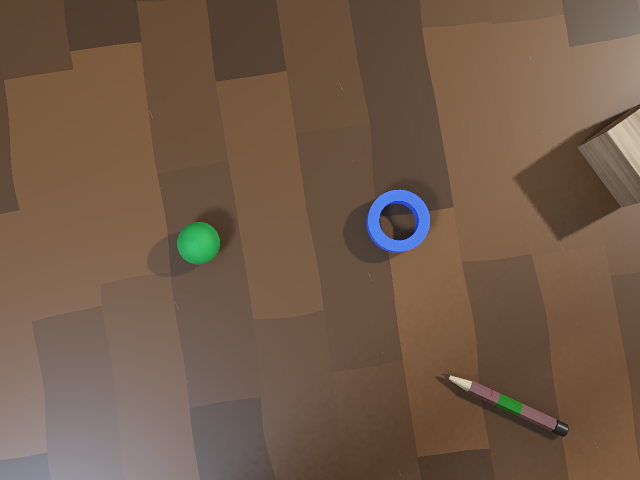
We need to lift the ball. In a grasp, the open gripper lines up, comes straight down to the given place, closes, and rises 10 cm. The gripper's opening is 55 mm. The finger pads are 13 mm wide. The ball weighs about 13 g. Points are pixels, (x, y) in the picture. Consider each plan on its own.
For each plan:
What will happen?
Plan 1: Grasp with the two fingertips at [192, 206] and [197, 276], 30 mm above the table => It slips out of the fingers as they lift.
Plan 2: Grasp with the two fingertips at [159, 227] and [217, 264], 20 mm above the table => It's held firmly, and lifts cleanly.
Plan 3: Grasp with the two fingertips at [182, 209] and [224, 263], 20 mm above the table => It's held firmly, and lifts cleanly.
